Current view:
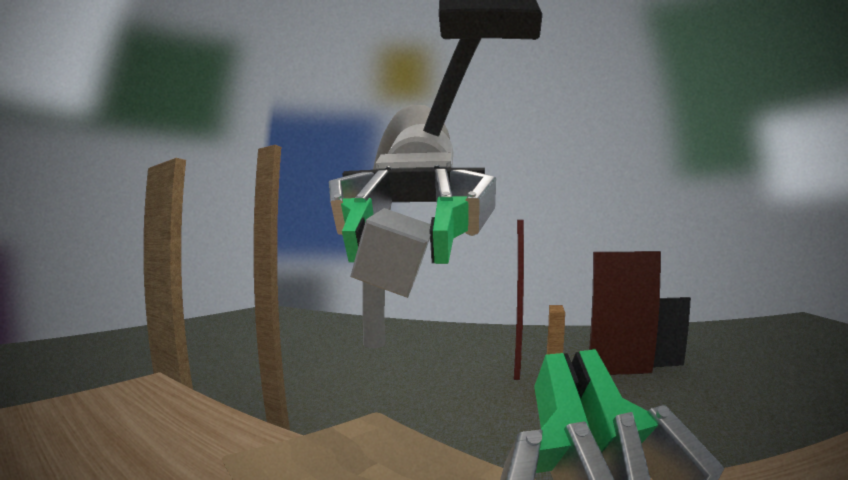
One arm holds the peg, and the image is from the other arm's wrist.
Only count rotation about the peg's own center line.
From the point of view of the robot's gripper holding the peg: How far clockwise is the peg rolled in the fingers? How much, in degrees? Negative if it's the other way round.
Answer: -20

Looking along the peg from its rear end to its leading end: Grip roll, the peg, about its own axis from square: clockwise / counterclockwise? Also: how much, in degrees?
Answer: counterclockwise, 20°

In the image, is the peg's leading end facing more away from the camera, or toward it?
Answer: toward
